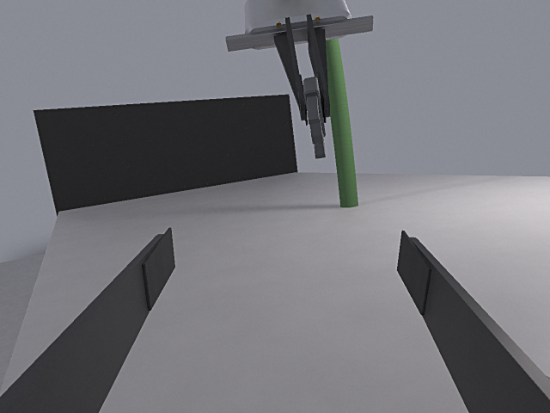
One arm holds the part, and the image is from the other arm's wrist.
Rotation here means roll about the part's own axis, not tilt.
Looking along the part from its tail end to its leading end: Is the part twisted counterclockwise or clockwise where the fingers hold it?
Clockwise
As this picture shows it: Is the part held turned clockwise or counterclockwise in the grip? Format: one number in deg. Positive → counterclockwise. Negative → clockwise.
6.1
